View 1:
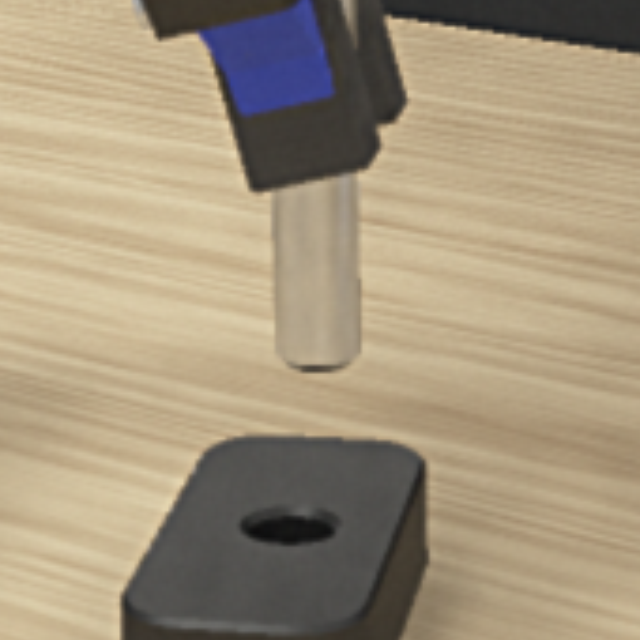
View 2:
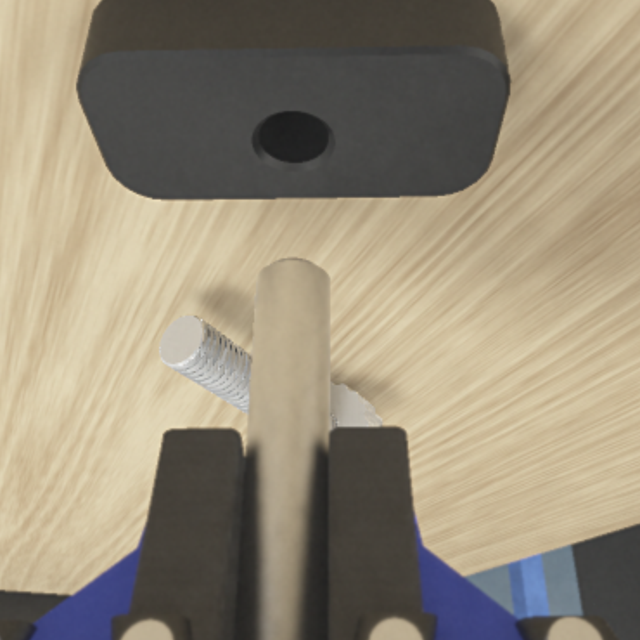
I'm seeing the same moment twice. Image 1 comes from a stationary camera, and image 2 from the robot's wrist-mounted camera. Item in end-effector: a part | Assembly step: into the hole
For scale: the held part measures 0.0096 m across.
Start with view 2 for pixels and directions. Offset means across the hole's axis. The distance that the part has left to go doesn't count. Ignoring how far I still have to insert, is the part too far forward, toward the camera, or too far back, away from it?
It's too far back.
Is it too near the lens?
No
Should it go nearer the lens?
Yes
